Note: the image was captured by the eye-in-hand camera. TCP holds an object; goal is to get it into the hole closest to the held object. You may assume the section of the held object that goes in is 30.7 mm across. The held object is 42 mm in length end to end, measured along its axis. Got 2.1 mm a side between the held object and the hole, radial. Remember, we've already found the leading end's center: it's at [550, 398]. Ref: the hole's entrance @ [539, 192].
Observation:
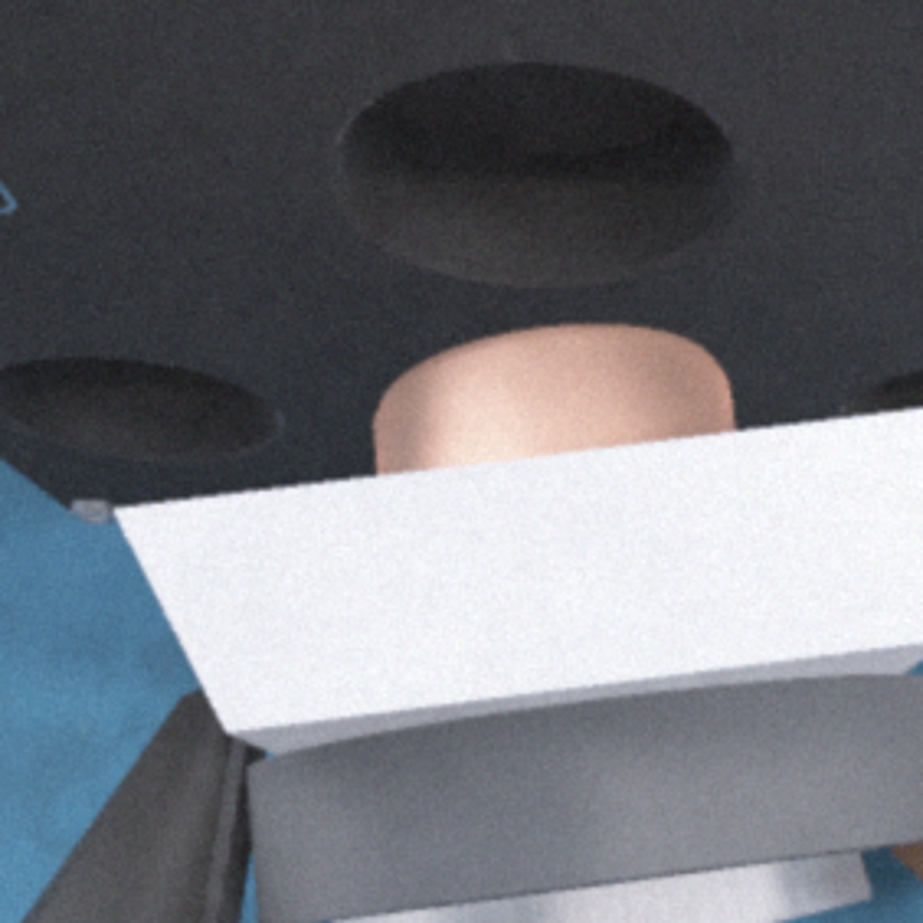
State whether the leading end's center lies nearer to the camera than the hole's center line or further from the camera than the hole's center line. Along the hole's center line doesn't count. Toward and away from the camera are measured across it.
further
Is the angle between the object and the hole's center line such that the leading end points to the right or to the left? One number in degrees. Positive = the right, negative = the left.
-7.5
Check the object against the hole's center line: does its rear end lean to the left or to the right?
right
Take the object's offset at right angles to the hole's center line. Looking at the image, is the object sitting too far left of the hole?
No
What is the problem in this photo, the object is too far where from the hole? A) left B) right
B
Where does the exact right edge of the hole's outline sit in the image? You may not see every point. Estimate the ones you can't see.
[736, 197]
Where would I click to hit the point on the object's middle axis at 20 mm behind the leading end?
[579, 621]
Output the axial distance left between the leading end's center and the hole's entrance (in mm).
17.9 mm
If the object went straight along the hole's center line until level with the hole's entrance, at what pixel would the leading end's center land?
[552, 211]
